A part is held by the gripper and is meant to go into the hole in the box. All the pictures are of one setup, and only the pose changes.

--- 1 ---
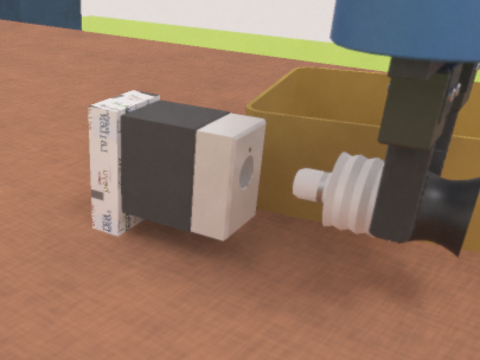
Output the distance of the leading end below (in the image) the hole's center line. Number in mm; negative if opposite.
-1

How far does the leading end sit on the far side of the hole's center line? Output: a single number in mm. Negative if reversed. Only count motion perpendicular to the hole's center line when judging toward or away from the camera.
2
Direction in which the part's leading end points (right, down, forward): [-0.84, -0.27, 0.47]

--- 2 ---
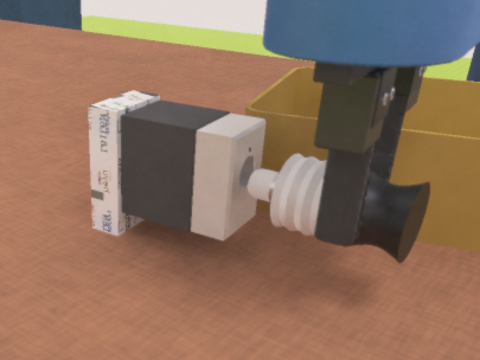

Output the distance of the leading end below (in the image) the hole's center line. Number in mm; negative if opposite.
3

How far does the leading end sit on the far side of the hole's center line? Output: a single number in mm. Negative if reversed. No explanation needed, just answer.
-4
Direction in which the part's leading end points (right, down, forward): [-0.77, -0.31, 0.55]

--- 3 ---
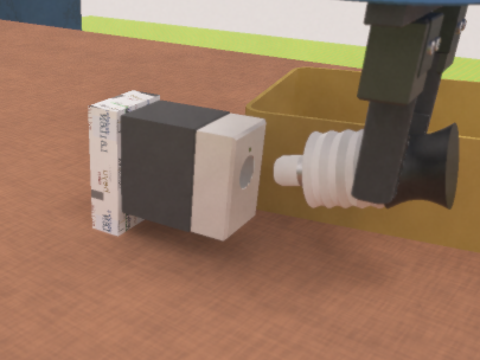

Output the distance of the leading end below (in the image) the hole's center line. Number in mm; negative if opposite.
-3

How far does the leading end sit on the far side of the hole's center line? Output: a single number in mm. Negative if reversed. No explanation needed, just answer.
1
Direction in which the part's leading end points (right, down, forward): [-0.80, -0.07, 0.59]

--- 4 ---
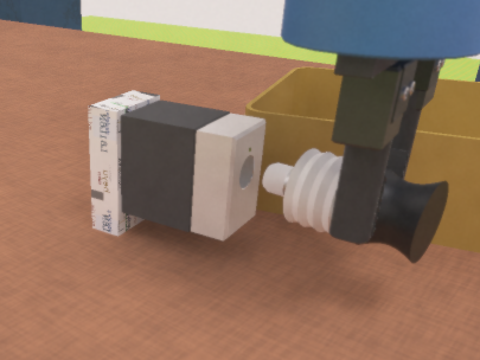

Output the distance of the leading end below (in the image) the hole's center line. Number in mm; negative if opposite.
0

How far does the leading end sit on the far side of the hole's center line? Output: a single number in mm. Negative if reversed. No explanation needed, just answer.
-3
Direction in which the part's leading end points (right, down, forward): [-0.73, -0.35, 0.59]

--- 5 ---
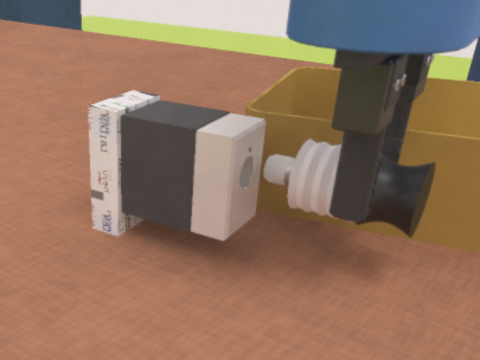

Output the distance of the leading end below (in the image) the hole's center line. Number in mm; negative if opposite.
-4

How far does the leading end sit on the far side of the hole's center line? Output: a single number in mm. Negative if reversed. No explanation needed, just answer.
16
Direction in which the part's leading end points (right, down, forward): [-0.81, -0.29, 0.51]

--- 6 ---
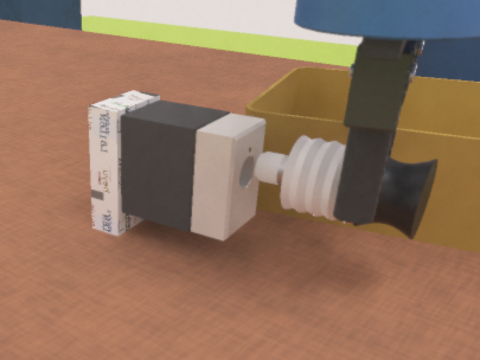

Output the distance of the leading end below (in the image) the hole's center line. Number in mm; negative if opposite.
-4

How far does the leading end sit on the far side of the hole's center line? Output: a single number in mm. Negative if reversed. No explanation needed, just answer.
-2
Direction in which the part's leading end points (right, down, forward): [-0.82, -0.28, 0.50]

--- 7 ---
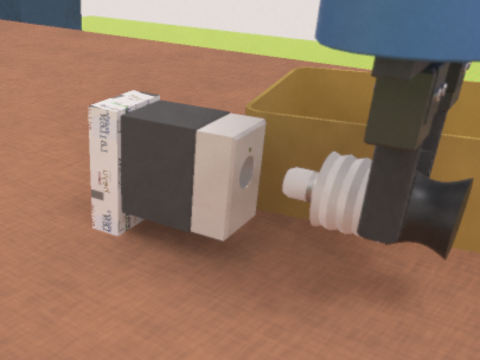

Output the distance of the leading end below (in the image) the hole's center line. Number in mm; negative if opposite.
0

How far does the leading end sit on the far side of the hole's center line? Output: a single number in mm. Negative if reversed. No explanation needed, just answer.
0
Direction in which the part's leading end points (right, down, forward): [-0.81, -0.29, 0.51]

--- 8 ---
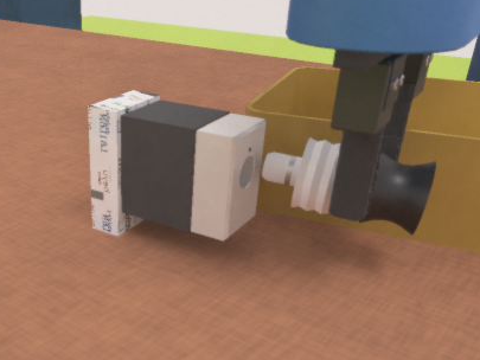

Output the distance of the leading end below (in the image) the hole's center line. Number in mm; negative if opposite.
-5

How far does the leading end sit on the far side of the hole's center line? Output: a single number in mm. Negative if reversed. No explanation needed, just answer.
9
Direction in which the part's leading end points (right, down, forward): [-0.91, -0.26, 0.32]
